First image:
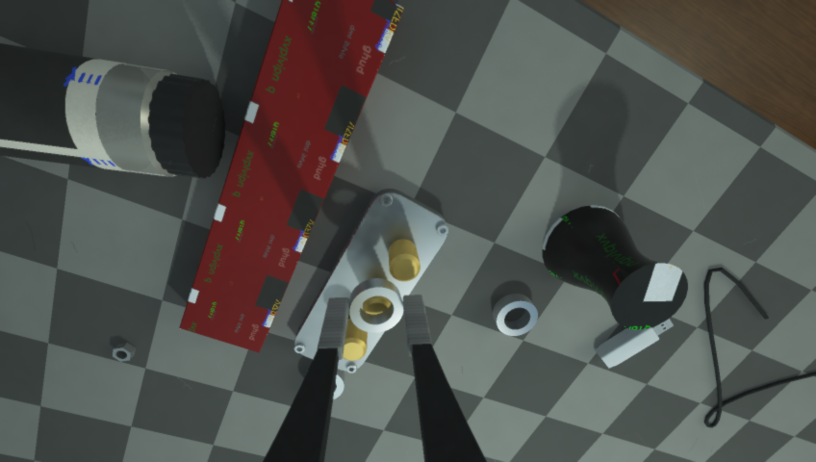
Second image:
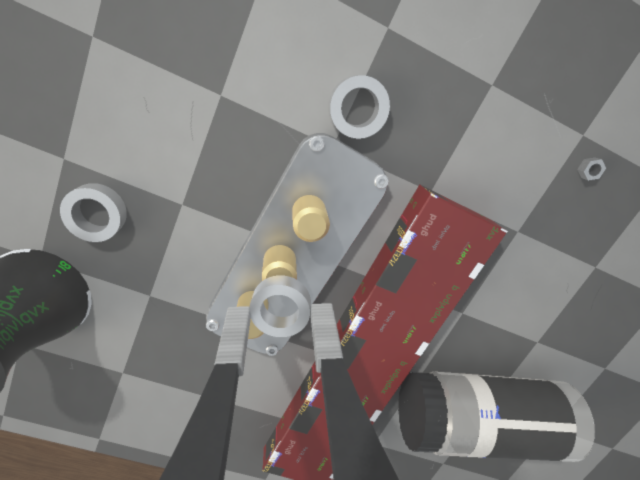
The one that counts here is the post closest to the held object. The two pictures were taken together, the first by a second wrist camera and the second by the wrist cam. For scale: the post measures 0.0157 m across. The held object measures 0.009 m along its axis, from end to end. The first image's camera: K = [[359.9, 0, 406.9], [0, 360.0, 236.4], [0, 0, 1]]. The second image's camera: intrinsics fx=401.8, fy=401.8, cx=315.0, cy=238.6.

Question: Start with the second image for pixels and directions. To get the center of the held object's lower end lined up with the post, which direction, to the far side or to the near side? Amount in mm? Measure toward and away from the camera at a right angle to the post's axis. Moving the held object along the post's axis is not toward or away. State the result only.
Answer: near side, 9 mm
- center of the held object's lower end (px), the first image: (375, 300)
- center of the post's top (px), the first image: (377, 312)
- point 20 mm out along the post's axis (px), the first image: (377, 337)
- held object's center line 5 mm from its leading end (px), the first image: (376, 306)
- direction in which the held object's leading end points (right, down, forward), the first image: [-0.17, -0.40, 0.90]
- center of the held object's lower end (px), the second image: (281, 301)
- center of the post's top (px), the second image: (279, 279)
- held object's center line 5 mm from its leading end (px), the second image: (280, 307)
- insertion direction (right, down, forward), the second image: [-0.07, -0.38, 0.92]
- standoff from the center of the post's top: 3 mm
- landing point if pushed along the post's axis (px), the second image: (281, 297)
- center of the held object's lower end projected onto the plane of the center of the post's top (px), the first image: (375, 297)
